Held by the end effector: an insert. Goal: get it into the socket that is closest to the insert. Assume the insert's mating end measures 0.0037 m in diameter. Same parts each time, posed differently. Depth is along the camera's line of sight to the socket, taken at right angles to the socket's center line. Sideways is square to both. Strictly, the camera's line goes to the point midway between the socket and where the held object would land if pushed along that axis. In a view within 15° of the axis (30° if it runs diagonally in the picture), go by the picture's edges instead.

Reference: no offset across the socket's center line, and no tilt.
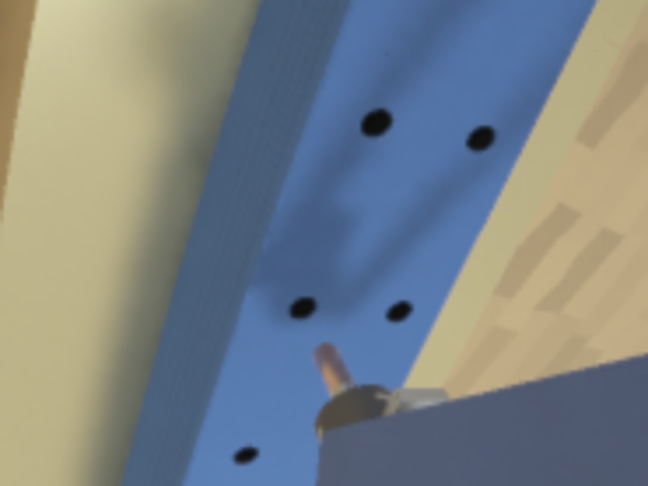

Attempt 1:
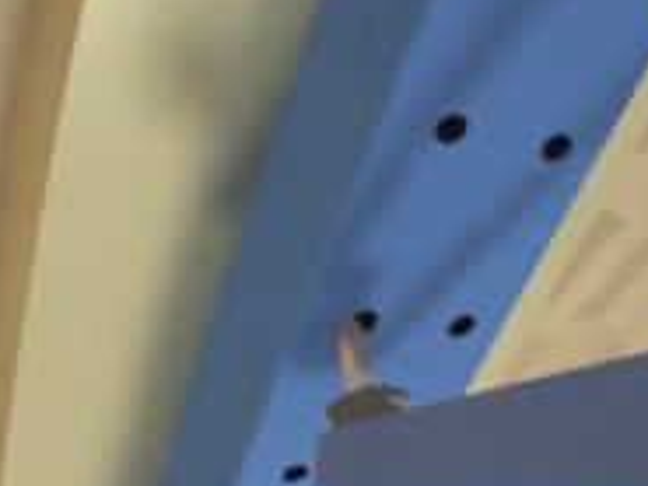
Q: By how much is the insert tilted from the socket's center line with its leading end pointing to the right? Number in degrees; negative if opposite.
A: 11

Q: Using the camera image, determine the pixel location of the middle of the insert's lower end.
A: (344, 324)

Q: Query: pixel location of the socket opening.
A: (363, 322)

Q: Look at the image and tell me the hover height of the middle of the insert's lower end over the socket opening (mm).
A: 1

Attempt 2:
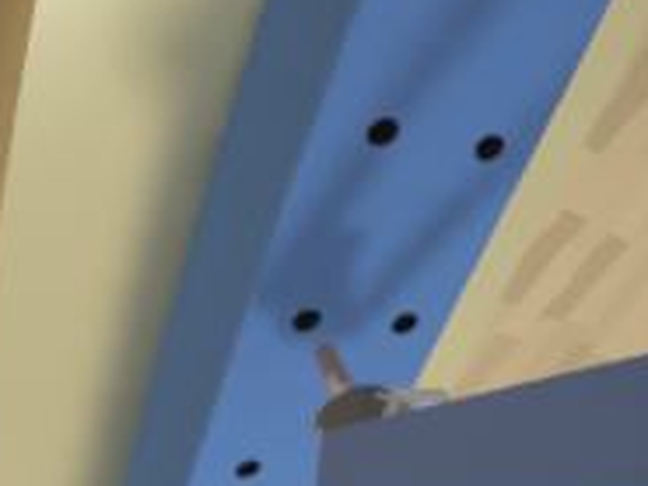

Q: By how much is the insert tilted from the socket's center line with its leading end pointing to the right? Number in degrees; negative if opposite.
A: 0

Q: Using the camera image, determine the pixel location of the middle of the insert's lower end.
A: (323, 351)

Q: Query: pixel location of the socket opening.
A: (306, 320)

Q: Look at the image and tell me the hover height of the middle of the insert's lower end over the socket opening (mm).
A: 6

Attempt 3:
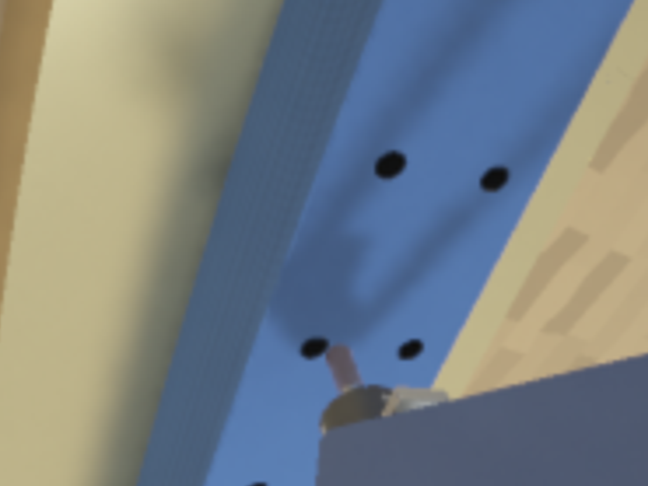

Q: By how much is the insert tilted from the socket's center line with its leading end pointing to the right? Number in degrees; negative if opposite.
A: 4

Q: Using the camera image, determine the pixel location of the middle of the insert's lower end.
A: (337, 352)

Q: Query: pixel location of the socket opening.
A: (314, 348)

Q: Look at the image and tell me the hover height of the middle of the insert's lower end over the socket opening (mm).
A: 4
